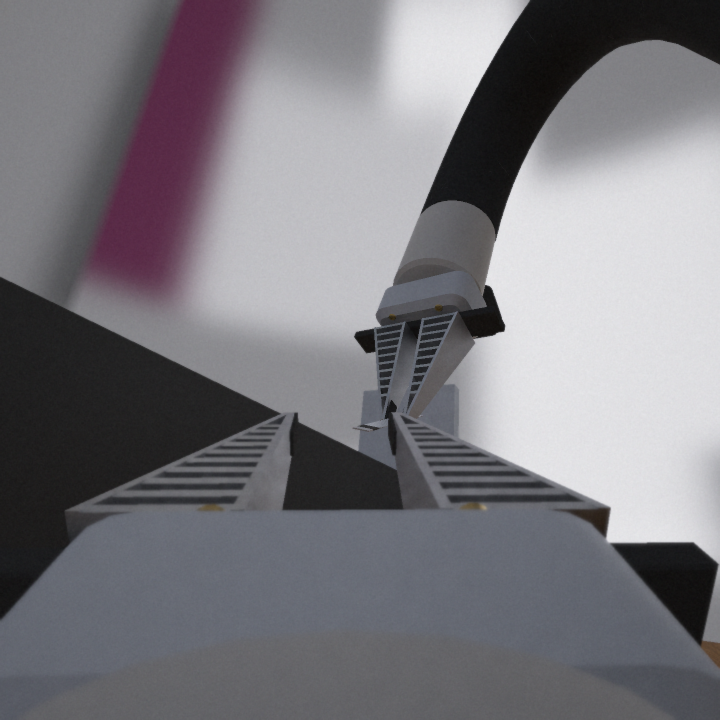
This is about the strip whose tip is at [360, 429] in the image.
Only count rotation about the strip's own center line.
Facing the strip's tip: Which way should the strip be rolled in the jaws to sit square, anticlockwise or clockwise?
anticlockwise

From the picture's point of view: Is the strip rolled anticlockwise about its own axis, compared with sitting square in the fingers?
no

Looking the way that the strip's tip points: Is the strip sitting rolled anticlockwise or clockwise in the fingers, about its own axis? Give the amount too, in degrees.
anticlockwise, 12°

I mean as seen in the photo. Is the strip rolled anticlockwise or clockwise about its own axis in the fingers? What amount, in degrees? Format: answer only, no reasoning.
clockwise, 12°
